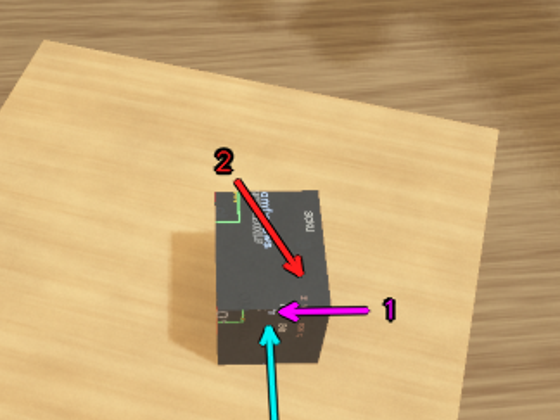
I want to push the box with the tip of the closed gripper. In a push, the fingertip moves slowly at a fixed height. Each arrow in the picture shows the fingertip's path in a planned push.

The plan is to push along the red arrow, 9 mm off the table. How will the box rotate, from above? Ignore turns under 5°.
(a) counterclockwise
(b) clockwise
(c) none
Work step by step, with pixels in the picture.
The push goes from (237, 181) to (299, 273).
In the picture, it goes mostly down.
The center of mass is at (267, 279). Projected to the push's height, it's at (265, 295).
The push's line passes right of the center of mass.
Pushing down, right of the center of mass, turns it clockwise.
Answer: b
